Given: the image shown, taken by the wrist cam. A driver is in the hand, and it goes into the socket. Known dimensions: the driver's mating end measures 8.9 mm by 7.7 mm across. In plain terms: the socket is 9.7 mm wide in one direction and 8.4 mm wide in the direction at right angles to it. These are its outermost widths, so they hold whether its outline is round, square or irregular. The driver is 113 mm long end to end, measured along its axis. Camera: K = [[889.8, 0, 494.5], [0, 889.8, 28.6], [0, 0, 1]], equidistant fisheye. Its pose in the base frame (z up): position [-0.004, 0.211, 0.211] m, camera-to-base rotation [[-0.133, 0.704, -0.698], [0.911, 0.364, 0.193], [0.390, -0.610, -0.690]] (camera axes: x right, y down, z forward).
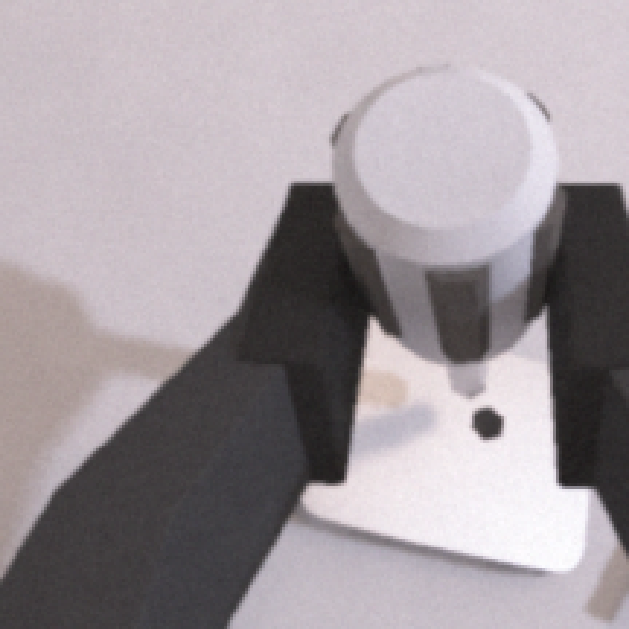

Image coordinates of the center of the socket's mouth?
[487, 423]
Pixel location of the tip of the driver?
[469, 382]
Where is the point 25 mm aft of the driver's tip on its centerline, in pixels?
[465, 354]
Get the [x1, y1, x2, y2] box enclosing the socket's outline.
[470, 406, 504, 440]
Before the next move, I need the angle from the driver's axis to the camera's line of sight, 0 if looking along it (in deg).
13.4
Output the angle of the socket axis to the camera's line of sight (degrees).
27.4
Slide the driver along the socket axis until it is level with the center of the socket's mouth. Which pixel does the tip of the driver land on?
[443, 402]
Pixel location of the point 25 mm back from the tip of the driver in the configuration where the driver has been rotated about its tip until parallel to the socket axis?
[514, 346]
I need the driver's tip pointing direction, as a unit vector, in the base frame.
[-0.15, 0.37, -0.92]
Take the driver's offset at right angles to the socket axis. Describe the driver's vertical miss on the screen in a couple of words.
Too far up
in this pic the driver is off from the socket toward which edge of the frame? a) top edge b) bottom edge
a
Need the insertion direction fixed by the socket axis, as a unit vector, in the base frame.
[0.00, 0.00, -1.00]
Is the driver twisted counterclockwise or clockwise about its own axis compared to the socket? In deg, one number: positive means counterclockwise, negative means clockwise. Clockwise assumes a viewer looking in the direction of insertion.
9.4
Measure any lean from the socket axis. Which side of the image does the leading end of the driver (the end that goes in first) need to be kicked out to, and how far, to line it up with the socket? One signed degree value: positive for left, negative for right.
22.8°
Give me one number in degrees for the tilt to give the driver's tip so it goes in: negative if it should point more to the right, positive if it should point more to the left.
+22.8°
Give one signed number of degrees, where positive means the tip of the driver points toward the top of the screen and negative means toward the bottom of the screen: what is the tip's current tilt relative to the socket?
5.5
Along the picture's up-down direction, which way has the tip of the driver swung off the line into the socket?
Upward
